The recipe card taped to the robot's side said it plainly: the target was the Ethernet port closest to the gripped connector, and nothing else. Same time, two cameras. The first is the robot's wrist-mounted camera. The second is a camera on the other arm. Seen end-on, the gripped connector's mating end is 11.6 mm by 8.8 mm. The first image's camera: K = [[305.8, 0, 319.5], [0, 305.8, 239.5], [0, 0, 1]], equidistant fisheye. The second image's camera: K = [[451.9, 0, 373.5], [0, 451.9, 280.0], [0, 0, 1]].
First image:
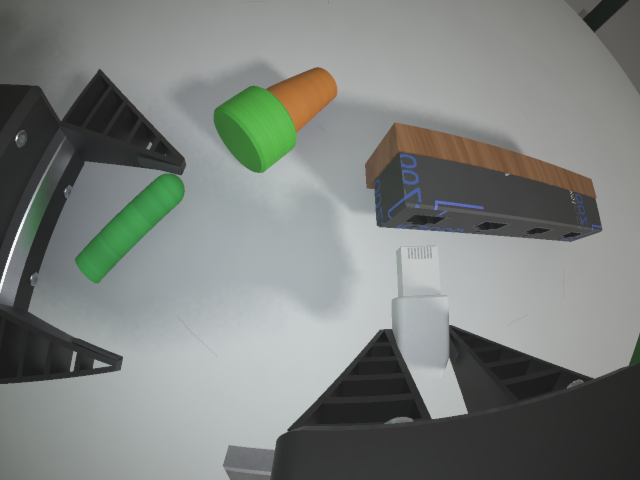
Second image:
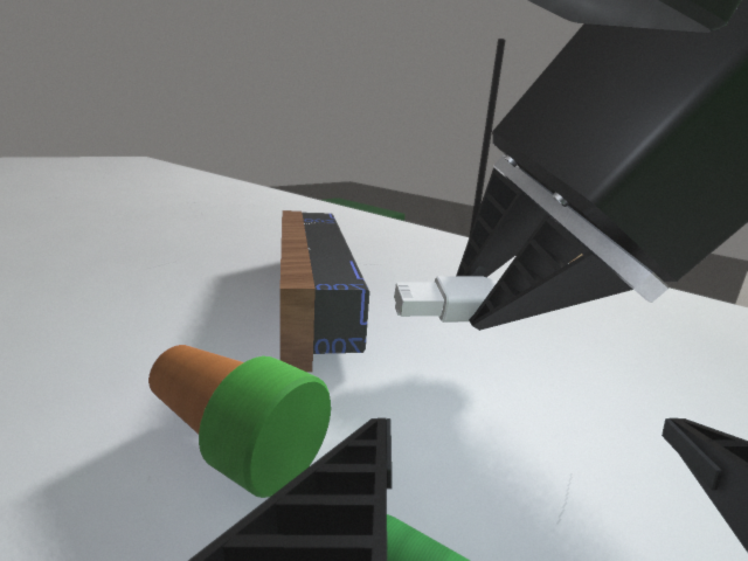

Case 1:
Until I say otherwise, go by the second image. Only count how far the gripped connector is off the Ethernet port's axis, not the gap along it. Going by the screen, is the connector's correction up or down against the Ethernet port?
The correction is down on the screen.
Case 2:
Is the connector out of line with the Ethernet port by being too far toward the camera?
Yes
